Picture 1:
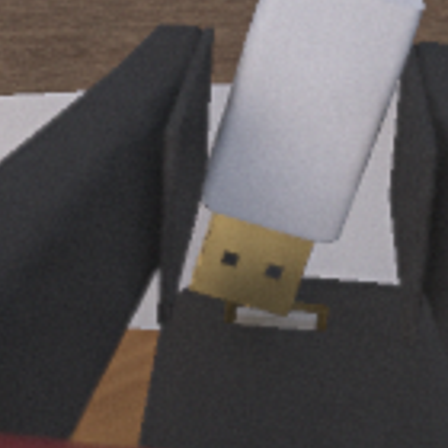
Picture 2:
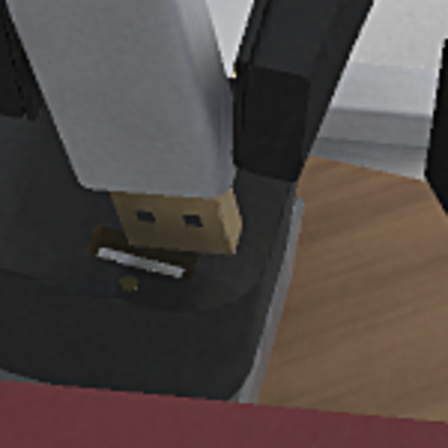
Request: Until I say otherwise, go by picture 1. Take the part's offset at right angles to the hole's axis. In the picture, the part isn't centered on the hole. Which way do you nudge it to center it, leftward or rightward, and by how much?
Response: Rightward, 4.5 mm
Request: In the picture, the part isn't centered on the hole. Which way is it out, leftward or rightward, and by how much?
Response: Leftward, 4.5 mm
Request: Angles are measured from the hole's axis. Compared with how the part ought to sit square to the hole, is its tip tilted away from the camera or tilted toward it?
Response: Toward it
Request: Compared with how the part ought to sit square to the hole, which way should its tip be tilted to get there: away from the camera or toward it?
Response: Away from the camera
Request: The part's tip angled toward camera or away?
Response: toward
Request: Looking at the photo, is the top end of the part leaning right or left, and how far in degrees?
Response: Right, 13.9°
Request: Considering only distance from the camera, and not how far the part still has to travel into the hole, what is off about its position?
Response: It is too close to the camera
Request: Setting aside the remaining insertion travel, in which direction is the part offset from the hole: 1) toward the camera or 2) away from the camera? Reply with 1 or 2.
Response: 1
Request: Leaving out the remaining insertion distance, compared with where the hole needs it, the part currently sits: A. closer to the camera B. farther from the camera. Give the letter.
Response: A
